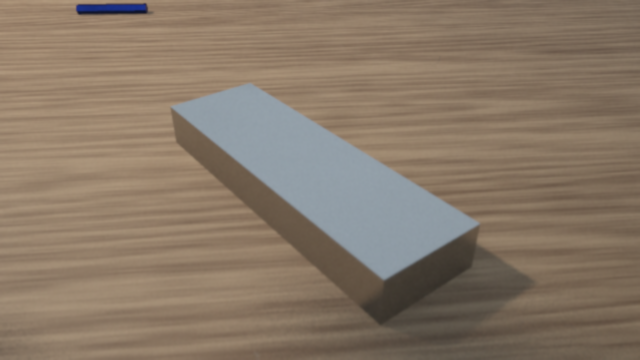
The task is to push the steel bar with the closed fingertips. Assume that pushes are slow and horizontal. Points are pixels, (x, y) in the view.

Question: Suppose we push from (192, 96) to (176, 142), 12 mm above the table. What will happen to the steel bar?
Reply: It slides, and turns counterclockwise by about 15° (seen from above).
